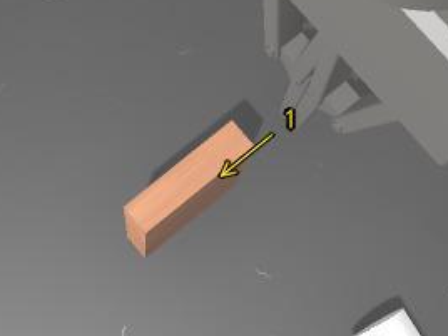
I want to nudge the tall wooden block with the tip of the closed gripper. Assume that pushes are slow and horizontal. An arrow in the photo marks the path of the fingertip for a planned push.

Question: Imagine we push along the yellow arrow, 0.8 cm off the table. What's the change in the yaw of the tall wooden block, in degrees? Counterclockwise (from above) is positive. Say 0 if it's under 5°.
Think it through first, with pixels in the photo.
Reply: The push goes from (272, 134) to (221, 175).
In the photo, it goes mostly left.
The center of mass is at (185, 195). Projected to the push's height, it's at (182, 207).
The push's line passes through the center of mass.
Pushing left, through the center of mass, slides it with almost no turn.
Answer: 0
